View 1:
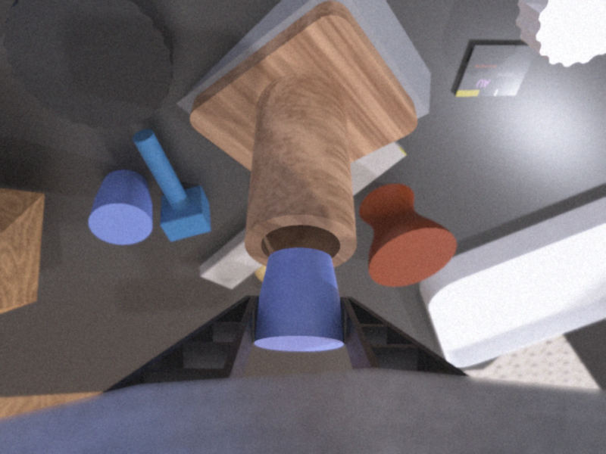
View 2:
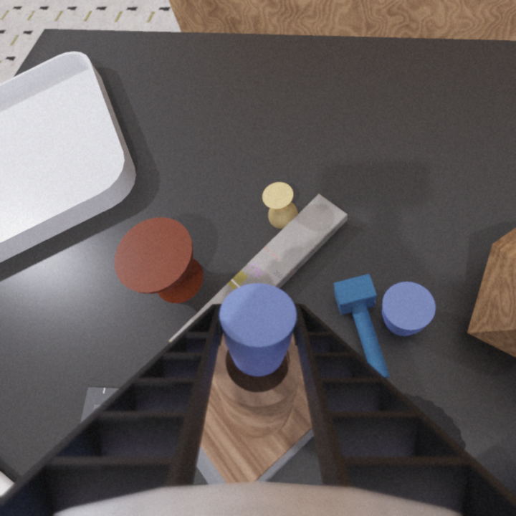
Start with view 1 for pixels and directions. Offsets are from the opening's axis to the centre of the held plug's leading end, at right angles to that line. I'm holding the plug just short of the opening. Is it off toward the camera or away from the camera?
It's off away from the camera.

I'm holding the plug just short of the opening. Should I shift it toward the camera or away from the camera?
I should shift it toward the camera.

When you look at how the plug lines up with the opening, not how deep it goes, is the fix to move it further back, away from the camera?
No

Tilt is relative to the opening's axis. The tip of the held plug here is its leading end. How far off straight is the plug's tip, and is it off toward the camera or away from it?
9°, toward the camera

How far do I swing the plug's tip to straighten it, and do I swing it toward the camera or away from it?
9°, away from the camera

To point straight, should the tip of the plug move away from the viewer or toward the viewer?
away
